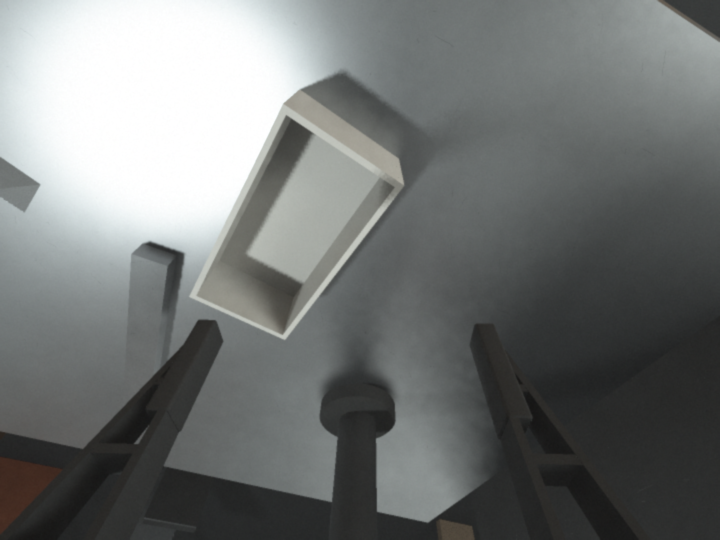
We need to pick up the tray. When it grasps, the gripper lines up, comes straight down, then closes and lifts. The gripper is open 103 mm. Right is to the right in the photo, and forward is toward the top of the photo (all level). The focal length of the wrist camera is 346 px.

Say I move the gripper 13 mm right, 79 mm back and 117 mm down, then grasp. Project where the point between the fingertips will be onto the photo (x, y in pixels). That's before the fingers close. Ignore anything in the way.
(372, 298)

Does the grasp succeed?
No.
